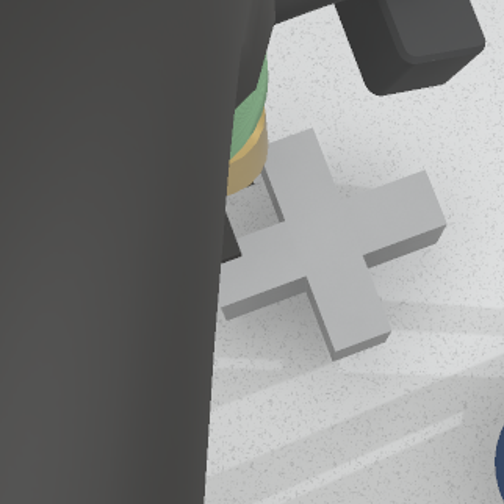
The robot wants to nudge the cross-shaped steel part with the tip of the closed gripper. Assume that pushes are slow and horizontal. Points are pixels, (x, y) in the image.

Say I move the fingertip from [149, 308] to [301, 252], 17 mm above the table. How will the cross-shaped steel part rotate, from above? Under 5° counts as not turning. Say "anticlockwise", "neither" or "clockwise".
neither
